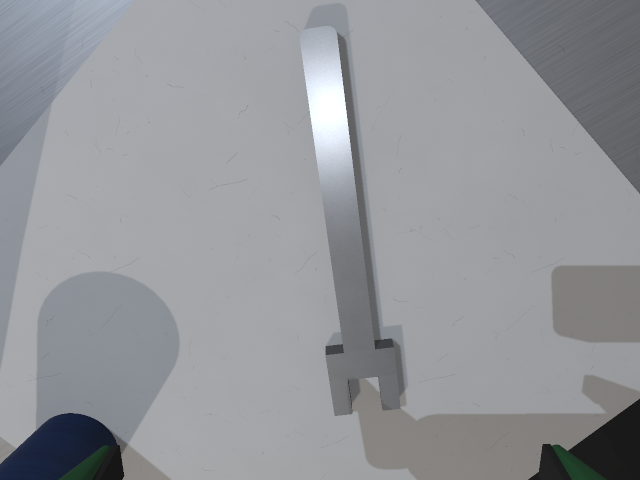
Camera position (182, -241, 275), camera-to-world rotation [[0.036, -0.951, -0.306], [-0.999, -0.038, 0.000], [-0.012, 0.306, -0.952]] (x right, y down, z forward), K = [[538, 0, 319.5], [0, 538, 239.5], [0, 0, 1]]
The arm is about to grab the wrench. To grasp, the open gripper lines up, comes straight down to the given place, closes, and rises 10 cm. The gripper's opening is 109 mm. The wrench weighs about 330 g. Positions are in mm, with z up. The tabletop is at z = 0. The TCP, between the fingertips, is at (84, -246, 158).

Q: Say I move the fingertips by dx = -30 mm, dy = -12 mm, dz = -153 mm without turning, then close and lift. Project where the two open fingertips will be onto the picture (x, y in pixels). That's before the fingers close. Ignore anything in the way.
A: (248, 313) and (446, 312)

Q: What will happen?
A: It's held firmly, and lifts cleanly.
